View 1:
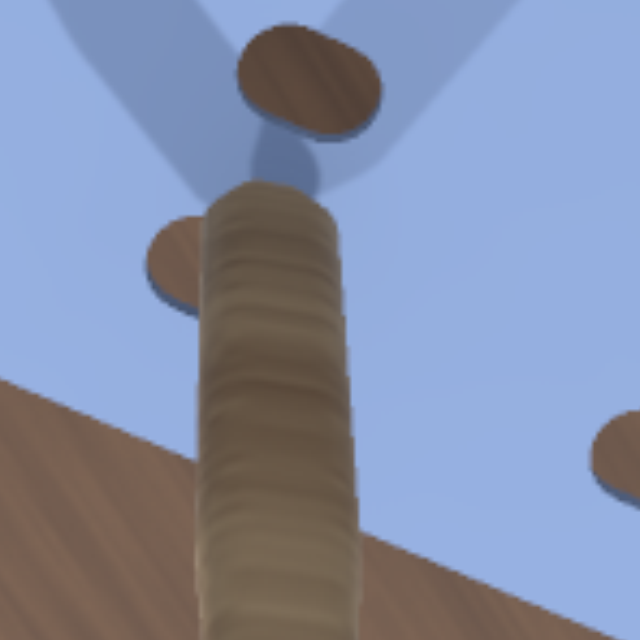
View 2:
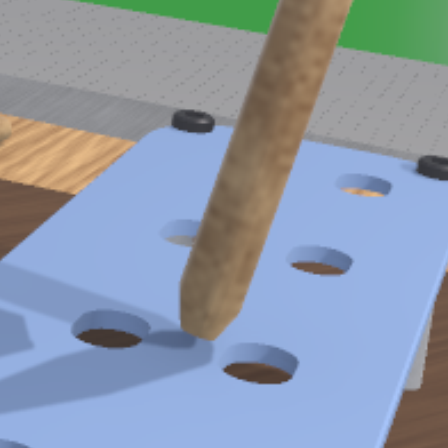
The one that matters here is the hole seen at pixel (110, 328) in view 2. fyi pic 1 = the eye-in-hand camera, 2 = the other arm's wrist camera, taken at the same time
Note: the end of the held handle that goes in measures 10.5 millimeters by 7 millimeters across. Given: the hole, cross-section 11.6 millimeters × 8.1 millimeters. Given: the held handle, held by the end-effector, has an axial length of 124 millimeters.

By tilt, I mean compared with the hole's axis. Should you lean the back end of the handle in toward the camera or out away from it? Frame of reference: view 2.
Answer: toward

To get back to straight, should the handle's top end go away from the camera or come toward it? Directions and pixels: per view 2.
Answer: Toward

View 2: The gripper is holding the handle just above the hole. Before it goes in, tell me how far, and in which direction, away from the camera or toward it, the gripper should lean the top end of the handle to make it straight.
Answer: 3.9 degrees, toward the camera

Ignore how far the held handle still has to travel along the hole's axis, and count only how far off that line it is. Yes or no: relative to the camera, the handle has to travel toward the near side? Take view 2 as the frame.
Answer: No

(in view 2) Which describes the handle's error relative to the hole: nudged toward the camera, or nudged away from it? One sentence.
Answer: It's nudged toward the camera.

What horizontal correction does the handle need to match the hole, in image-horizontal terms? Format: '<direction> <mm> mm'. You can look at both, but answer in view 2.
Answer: left 9.6 mm

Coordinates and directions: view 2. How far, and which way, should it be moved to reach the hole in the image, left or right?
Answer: 9.6 mm left

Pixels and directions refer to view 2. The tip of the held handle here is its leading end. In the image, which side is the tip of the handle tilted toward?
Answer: Left
